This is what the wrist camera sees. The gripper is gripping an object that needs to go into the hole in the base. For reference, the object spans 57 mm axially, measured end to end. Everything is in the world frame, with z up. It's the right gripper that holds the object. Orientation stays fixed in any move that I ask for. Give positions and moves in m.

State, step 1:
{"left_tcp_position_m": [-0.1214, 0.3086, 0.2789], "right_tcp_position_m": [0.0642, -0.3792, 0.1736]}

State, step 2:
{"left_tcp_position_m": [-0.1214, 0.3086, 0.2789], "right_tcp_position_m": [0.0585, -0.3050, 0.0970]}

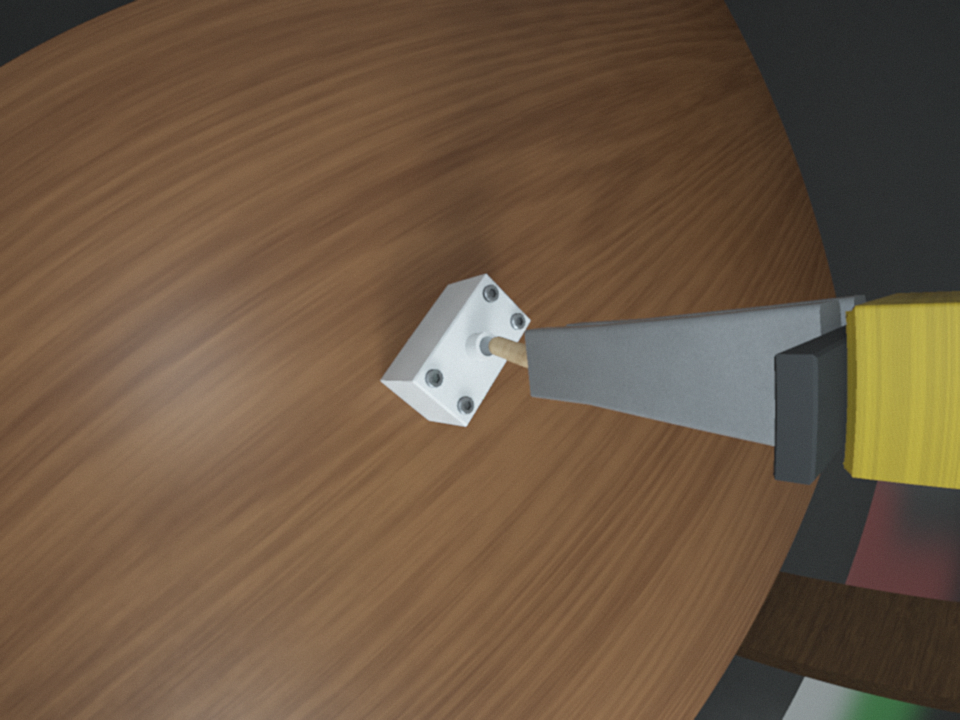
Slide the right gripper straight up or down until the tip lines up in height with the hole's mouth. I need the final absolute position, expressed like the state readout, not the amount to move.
[0.0585, -0.3050, 0.0965]
